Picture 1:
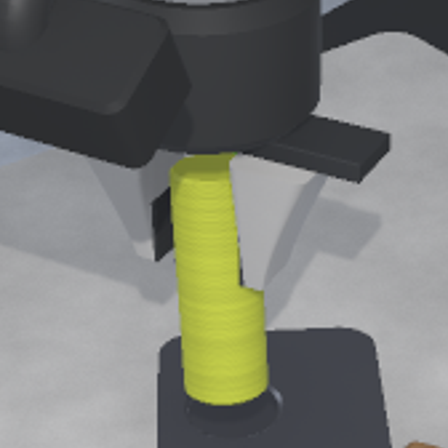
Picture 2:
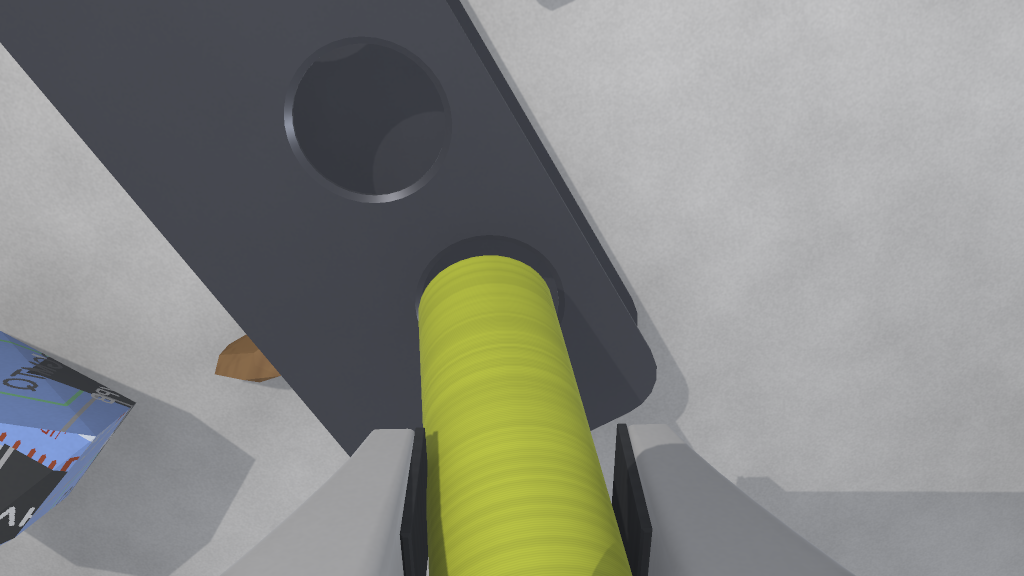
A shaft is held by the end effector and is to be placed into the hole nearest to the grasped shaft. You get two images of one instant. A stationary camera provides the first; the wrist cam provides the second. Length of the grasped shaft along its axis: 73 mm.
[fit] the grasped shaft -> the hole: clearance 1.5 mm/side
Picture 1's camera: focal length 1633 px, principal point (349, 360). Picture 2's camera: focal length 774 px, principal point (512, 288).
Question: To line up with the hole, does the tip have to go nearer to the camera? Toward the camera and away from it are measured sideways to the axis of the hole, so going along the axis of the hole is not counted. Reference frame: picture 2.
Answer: no
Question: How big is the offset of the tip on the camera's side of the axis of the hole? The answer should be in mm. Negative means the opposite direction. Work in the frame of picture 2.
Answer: 5
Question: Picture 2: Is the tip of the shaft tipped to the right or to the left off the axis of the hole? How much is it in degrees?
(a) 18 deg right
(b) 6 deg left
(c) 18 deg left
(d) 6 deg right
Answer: b
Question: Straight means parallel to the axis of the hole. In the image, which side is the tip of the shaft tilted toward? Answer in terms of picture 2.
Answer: Left
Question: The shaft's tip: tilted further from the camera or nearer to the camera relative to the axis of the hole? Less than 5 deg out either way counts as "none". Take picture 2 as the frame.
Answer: nearer
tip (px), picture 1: (226, 387)
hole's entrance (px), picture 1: (233, 406)
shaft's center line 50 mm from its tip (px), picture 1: (217, 238)
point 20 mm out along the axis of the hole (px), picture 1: (231, 356)
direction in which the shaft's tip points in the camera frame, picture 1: [0.02, 0.89, 0.46]
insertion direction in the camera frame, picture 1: [-0.01, 0.79, 0.62]
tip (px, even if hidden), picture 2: (485, 308)
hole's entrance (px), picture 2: (490, 304)
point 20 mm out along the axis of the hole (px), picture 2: (489, 353)
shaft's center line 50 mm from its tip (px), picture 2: (519, 517)
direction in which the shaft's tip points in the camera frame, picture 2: [-0.12, -0.56, 0.82]
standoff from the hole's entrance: 12 mm
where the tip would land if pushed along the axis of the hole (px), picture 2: (486, 282)
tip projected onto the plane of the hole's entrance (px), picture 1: (228, 416)
